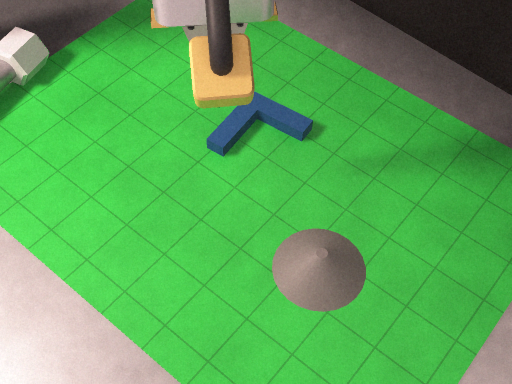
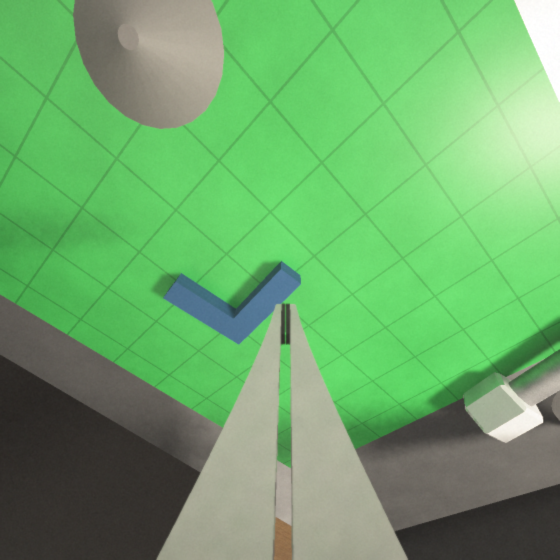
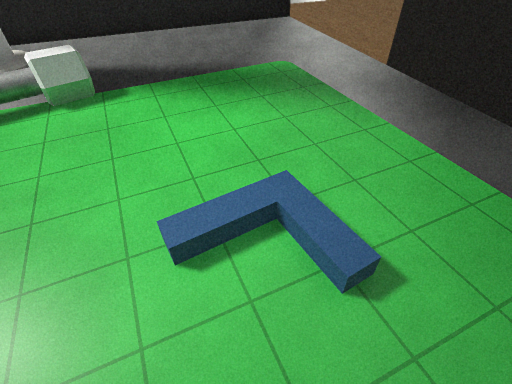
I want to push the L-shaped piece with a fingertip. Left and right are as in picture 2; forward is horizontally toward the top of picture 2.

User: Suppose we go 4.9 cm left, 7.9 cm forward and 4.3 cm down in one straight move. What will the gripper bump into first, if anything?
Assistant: Nothing
